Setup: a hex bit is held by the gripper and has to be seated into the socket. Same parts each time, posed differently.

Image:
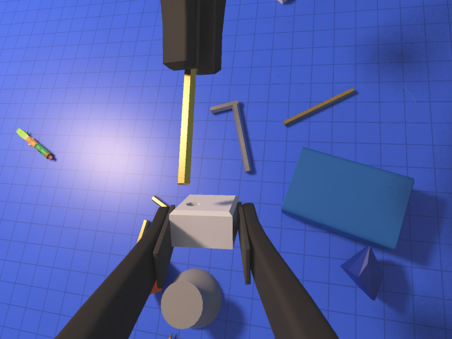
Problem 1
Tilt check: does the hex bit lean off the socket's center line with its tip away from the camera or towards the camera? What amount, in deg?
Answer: 18° towards
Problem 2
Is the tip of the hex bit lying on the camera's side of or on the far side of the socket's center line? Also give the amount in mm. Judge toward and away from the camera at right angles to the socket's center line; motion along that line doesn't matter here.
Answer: 6.4 mm to the camera's side
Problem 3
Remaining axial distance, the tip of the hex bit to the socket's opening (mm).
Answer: 10.6 mm

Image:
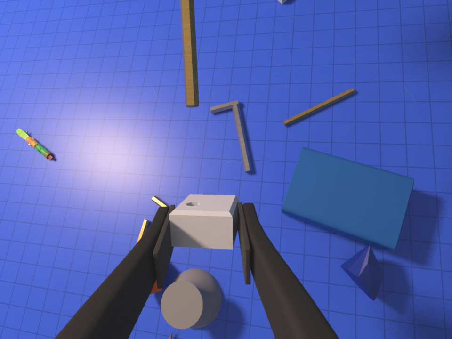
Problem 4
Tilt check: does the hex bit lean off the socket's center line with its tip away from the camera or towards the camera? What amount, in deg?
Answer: 5° towards
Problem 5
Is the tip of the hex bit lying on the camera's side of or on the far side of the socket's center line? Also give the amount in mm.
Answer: 3.6 mm to the camera's side
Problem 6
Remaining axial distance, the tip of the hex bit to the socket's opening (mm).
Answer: 43.5 mm

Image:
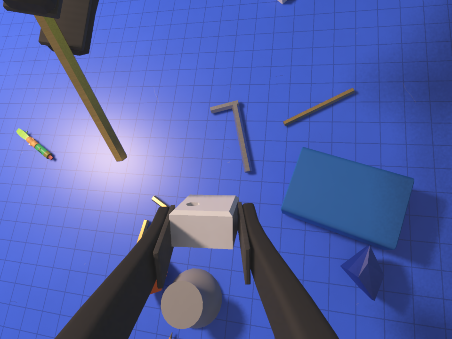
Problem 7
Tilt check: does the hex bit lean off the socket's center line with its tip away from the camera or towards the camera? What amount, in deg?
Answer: 25° away
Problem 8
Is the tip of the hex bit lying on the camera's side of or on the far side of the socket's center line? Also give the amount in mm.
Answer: 12.4 mm to the far side
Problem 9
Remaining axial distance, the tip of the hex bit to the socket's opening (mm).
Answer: 20.9 mm

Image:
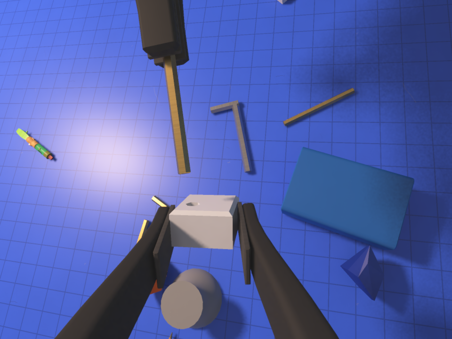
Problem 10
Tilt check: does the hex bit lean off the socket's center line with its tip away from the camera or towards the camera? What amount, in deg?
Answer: 13° towards
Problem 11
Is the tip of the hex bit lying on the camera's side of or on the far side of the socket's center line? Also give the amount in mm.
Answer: 0.6 mm to the camera's side
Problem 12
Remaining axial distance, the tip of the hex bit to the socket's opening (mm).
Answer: 14.4 mm

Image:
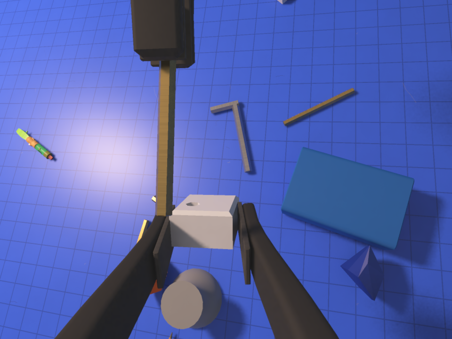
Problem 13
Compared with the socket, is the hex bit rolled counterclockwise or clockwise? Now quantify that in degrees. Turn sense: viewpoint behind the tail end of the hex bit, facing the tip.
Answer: 3° counterclockwise
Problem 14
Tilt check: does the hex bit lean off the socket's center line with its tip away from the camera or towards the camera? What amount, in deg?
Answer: 11° towards
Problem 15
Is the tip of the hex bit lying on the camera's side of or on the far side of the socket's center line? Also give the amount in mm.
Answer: 32.4 mm to the camera's side
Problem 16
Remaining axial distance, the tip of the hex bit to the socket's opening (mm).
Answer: 6.0 mm

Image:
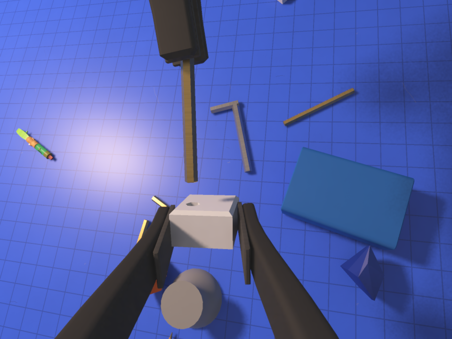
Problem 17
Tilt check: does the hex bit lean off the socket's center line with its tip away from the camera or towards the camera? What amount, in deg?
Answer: 3° towards
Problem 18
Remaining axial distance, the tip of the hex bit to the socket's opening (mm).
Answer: 10.4 mm

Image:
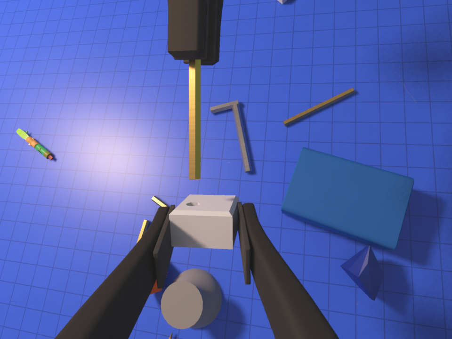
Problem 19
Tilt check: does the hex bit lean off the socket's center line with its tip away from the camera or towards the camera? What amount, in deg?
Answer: 7° towards
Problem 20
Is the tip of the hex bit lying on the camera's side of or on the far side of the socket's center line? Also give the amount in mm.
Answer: 0.3 mm to the camera's side
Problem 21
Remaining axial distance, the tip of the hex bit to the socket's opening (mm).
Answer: 11.6 mm

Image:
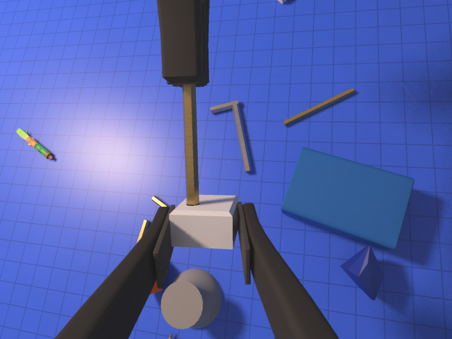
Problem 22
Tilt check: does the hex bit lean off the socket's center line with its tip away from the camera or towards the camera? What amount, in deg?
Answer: 0°
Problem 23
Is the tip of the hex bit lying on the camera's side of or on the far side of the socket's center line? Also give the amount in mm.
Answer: 0.0 mm
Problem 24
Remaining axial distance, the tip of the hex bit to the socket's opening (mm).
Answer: 0.1 mm
